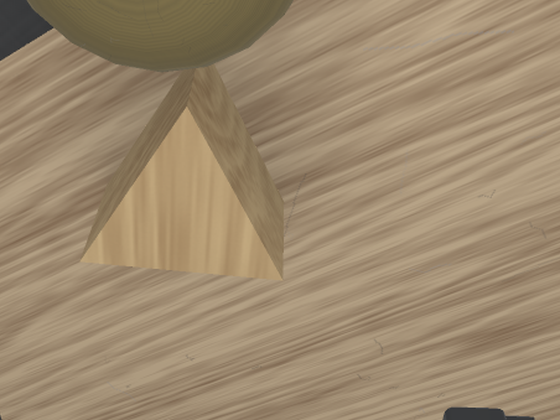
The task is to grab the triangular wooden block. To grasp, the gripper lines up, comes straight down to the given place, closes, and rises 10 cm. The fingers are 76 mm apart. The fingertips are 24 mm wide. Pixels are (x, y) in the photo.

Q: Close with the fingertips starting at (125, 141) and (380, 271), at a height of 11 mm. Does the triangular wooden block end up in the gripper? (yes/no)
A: yes
